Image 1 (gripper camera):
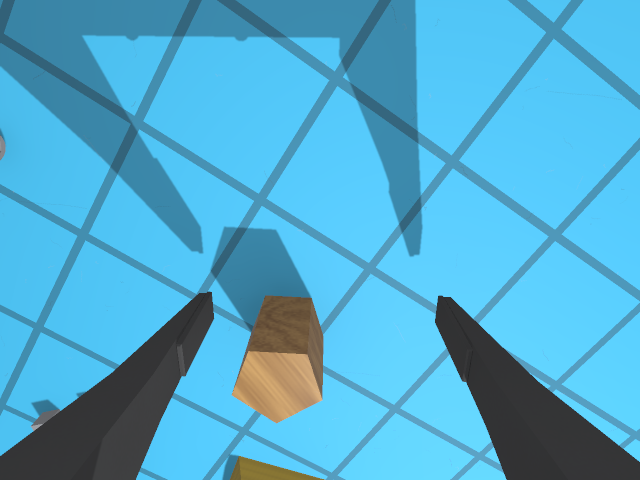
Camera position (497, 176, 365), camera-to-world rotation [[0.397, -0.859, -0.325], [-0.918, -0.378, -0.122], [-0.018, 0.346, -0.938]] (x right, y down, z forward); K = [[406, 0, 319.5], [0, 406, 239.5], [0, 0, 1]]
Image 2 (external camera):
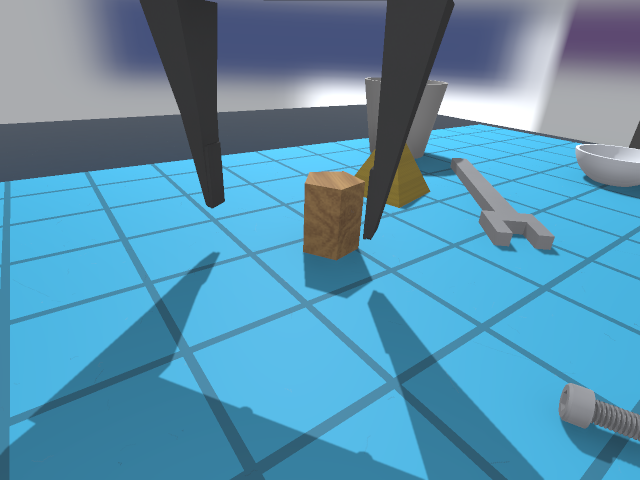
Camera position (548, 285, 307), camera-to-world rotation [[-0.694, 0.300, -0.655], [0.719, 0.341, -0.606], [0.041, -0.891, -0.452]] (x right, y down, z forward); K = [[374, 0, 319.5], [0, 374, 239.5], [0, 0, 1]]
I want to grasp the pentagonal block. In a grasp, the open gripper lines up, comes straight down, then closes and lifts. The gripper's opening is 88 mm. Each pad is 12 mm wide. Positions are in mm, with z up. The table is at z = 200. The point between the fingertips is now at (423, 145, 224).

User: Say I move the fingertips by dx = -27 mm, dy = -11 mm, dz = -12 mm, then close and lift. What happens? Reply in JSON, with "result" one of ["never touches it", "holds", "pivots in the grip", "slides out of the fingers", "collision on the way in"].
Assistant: {"result": "holds"}
